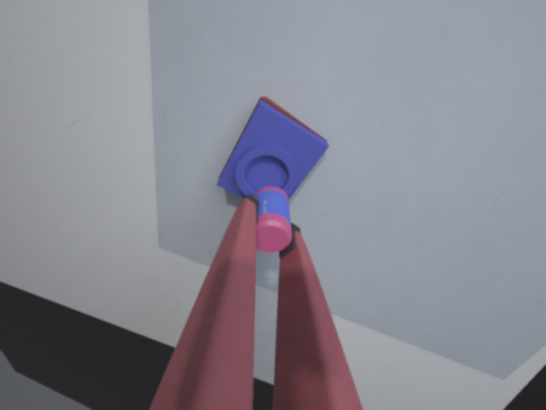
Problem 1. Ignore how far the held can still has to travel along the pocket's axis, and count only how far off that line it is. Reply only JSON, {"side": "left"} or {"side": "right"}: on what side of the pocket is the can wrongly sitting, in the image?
{"side": "right"}
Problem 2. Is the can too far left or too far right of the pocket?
right
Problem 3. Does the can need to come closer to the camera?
Yes.
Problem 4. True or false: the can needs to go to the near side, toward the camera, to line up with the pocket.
True
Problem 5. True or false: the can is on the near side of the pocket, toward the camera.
False
